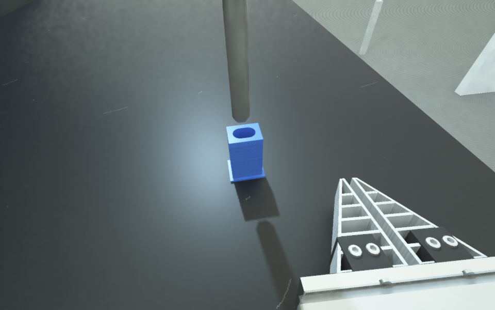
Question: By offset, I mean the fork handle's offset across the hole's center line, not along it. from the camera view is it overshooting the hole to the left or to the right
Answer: to the left
